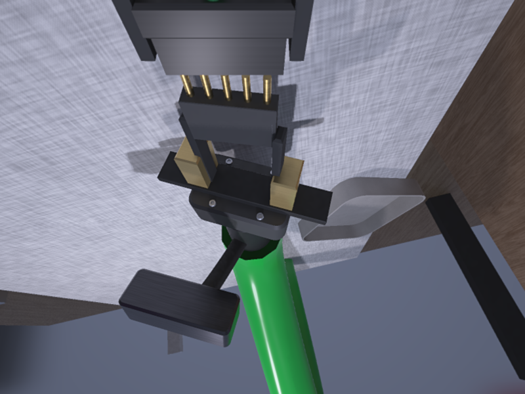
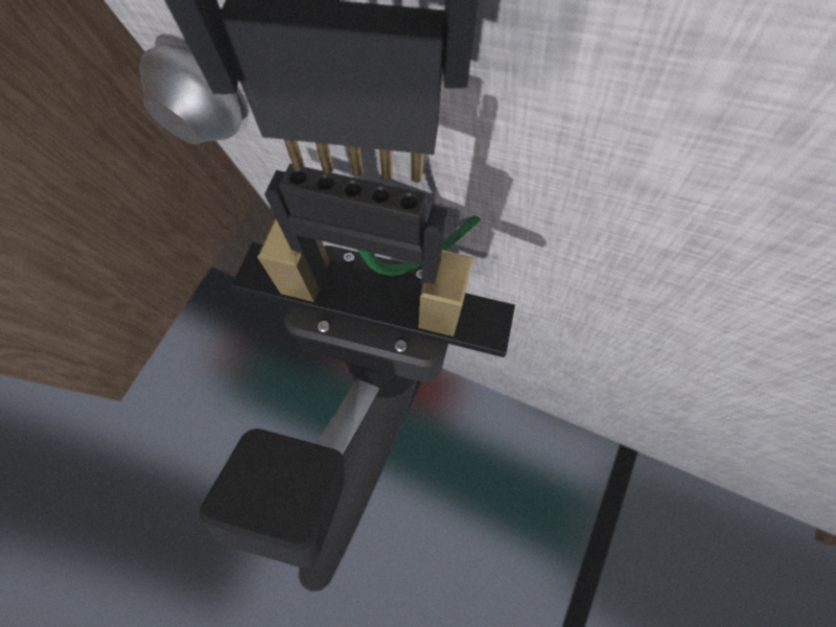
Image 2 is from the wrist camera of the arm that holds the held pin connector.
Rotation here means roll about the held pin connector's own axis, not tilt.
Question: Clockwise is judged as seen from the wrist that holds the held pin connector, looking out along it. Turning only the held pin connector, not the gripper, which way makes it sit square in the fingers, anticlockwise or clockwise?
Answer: Anticlockwise
